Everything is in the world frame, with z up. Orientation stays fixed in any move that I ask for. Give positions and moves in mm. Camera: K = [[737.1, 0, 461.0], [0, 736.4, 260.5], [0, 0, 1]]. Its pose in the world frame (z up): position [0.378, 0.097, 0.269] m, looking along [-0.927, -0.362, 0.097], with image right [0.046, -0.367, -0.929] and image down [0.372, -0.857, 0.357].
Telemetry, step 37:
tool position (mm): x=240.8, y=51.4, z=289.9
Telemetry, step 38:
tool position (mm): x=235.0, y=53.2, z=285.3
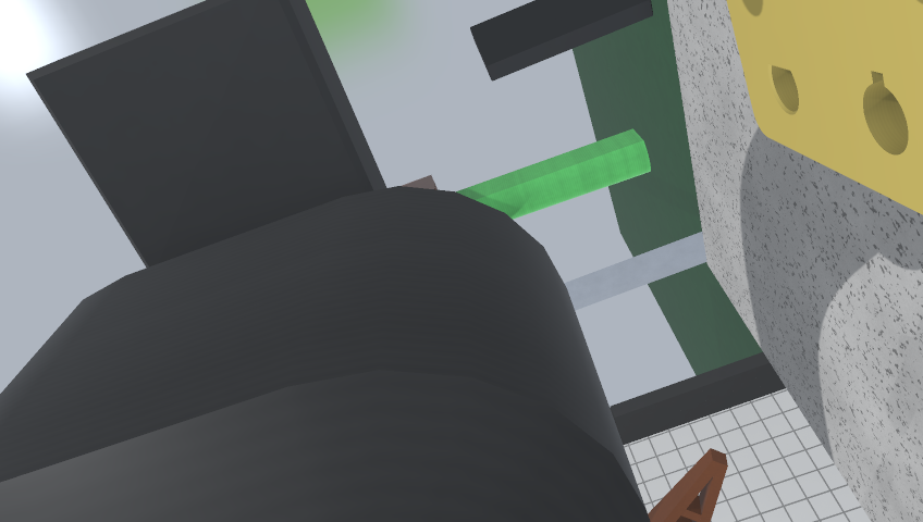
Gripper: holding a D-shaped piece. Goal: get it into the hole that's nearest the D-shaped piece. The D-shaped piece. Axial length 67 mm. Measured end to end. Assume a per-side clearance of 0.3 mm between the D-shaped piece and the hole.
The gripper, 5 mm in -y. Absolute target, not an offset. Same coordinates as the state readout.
x=235.0, y=48.2, z=285.3
